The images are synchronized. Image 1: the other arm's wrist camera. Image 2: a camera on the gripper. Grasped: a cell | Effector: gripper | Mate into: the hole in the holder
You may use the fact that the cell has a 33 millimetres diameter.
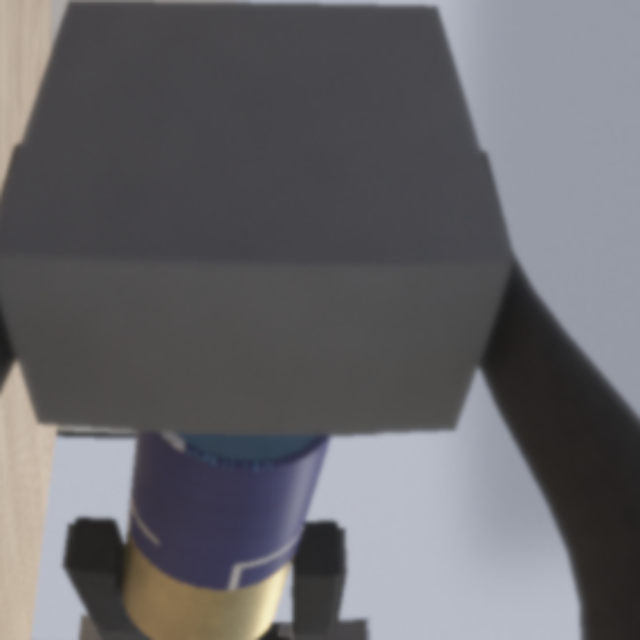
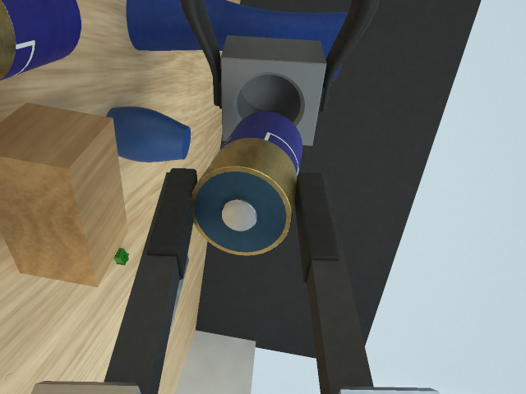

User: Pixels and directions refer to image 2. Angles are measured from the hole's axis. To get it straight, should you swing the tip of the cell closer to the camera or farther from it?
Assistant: closer
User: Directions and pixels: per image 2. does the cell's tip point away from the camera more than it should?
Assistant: yes
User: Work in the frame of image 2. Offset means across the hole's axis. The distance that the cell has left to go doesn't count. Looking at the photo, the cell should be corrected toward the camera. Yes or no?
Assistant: Yes
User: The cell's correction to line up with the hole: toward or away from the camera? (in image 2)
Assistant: Toward
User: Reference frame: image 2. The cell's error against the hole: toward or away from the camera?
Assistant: Away
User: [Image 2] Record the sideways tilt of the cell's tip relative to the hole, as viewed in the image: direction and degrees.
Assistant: Right, 7°
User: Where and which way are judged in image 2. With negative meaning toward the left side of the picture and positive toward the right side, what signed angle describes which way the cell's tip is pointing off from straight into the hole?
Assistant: +7°
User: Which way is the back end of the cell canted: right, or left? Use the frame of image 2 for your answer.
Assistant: It's canted left.
